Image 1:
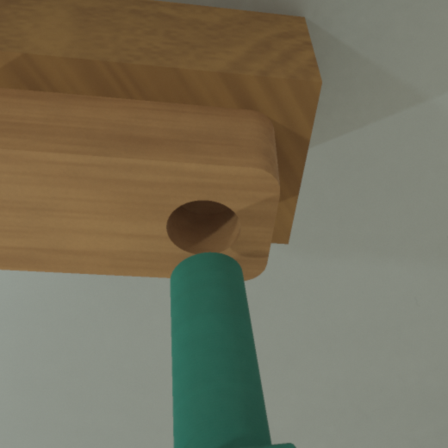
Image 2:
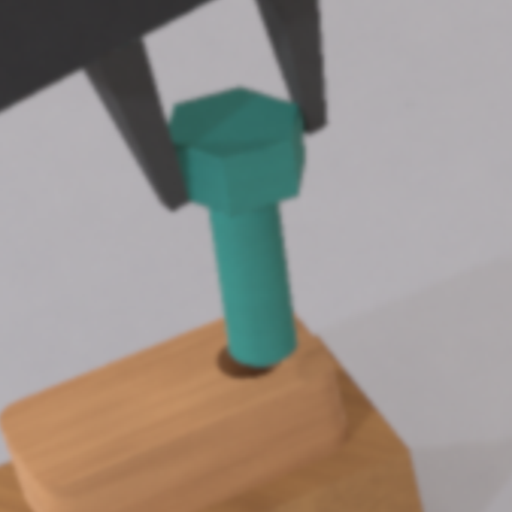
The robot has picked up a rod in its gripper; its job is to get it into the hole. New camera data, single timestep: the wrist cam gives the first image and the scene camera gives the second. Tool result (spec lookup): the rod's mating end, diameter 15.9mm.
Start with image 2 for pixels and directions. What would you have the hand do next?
Tilt the rod's tail end 6 deg left and 4 deg towards the camera, pivoting on its tip. Shift the rod 3.3 mm left and 7.0 mm away from the camera. Then push it straight in.
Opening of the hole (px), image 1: x=203, y=228
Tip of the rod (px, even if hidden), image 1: x=206, y=275
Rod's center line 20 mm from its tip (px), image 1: x=214, y=353
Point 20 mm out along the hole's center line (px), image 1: x=198, y=300
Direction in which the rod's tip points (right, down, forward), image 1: [-0.17, -0.54, 0.83]
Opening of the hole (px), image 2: x=251, y=356
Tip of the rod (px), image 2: x=263, y=348
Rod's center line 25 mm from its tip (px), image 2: x=251, y=257
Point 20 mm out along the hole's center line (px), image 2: x=233, y=289
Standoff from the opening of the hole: 6.8 mm
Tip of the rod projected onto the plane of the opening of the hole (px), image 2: x=269, y=371
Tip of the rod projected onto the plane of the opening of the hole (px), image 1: x=207, y=253
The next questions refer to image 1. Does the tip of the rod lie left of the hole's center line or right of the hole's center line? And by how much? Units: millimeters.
1.2 mm right
